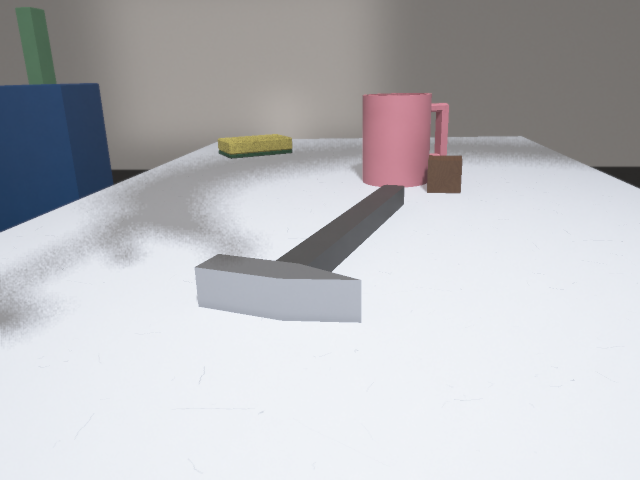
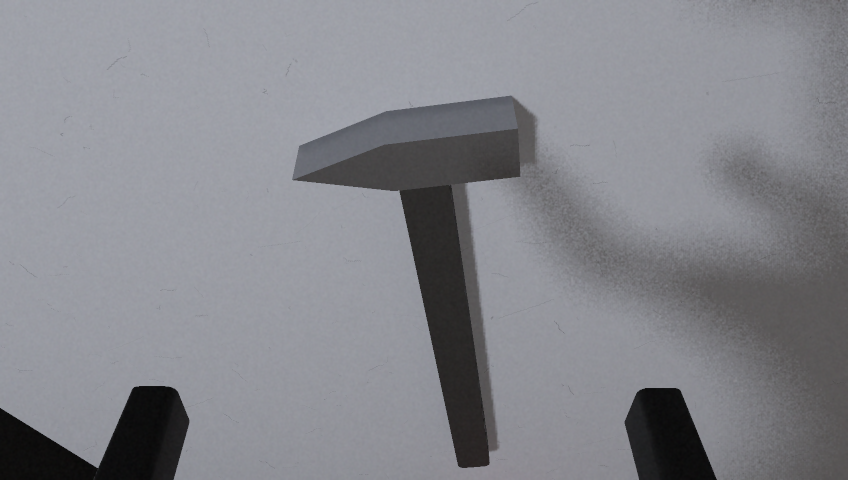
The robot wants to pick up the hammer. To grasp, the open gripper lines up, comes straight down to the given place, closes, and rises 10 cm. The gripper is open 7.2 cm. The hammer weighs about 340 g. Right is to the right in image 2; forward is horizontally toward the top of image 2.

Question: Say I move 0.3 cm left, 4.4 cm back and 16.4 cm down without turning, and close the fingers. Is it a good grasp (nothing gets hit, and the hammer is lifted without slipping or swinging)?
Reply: No
